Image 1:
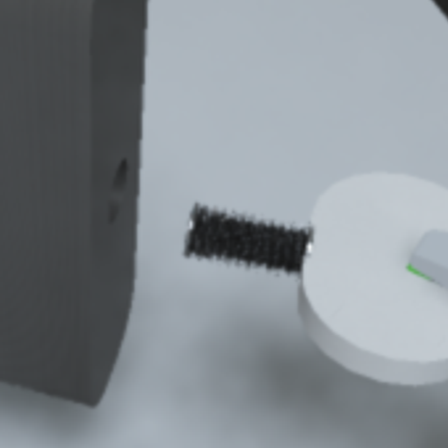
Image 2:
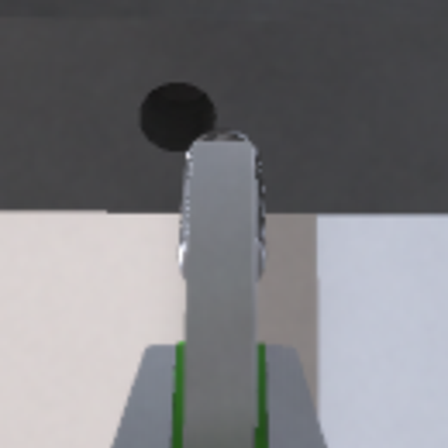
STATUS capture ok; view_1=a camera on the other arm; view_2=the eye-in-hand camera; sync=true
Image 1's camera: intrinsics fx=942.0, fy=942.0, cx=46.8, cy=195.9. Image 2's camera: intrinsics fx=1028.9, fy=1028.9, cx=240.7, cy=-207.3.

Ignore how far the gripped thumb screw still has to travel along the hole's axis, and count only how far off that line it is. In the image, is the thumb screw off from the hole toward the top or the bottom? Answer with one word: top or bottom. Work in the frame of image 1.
bottom
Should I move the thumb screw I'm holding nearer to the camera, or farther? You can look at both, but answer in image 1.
I should move it nearer.
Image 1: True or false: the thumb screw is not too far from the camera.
False
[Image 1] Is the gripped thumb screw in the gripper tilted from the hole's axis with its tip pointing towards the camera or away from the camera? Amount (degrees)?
1.0° towards
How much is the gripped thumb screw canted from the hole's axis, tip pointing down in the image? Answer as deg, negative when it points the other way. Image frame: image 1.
1.0
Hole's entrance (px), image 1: x=118, y=190
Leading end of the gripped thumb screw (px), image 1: x=189, y=229
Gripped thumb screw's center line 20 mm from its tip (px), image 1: x=311, y=254
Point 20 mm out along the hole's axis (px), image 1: x=238, y=216
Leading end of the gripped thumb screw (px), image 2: x=223, y=162
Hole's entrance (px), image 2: x=177, y=117
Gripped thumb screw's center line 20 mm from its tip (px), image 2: x=222, y=263
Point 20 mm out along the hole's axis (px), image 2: x=169, y=206
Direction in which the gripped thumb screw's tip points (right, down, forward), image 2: [-0.01, -0.21, 0.98]
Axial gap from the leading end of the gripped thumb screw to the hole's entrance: 12.3 mm
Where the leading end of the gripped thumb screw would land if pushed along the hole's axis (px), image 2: x=224, y=111
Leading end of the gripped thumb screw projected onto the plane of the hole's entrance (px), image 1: x=119, y=214
